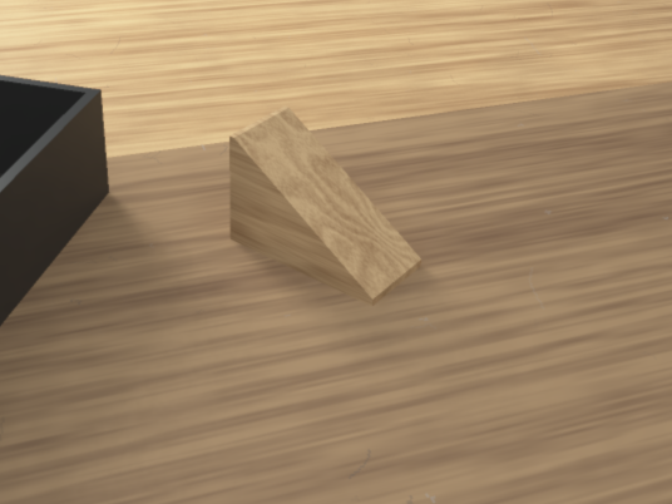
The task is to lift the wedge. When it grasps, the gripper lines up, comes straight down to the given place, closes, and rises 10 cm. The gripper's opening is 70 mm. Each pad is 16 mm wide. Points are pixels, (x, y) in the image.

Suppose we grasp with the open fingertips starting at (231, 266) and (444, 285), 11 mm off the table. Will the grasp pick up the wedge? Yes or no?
No
